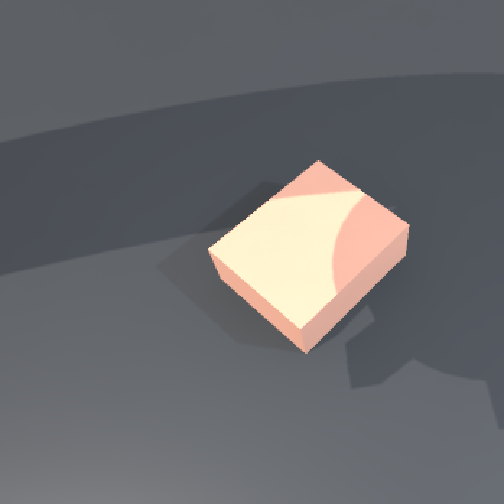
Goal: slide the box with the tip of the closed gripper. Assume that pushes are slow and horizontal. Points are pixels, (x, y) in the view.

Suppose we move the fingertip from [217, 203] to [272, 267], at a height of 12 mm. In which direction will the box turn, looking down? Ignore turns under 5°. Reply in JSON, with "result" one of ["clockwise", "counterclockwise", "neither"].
{"result": "counterclockwise"}
